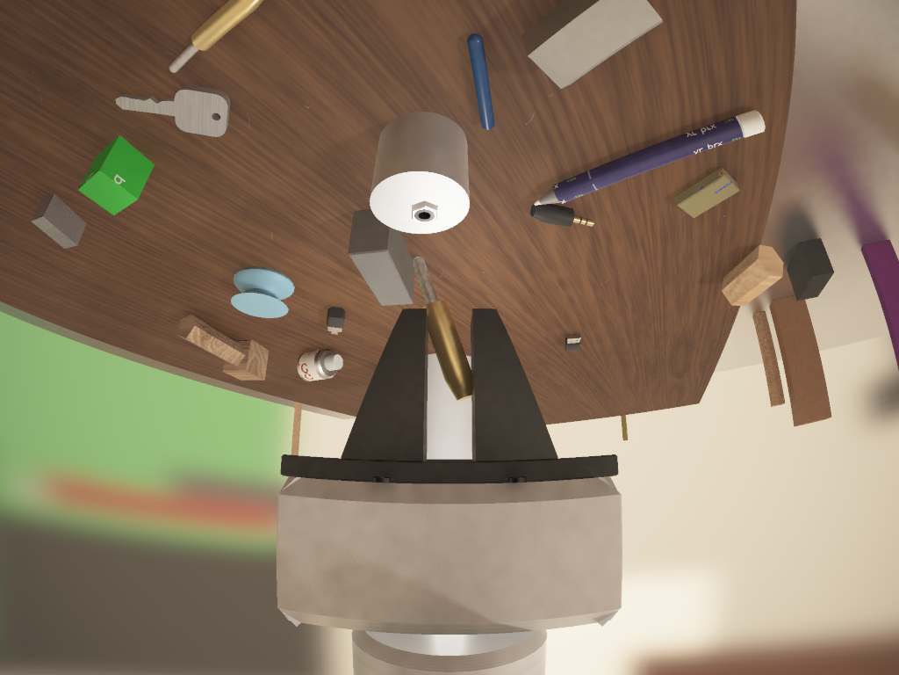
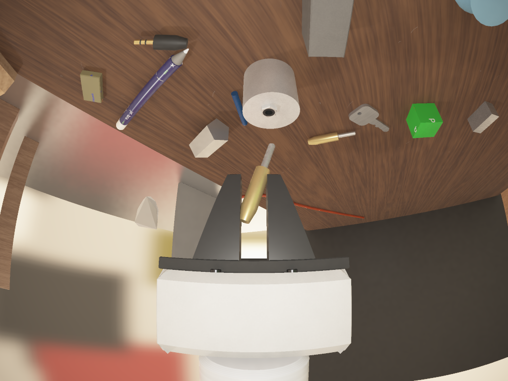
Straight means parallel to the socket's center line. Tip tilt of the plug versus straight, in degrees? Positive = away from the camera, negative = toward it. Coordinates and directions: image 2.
+5°

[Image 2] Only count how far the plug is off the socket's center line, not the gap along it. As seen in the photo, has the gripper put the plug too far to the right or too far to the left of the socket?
It has put it too far to the right.

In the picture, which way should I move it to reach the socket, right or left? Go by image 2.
left

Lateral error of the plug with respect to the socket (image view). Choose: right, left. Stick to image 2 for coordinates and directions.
Right

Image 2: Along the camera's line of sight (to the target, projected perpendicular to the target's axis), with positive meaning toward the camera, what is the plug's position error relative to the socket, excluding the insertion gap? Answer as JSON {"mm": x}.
{"mm": -4}

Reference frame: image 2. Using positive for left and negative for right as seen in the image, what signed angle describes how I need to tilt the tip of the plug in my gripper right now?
18°
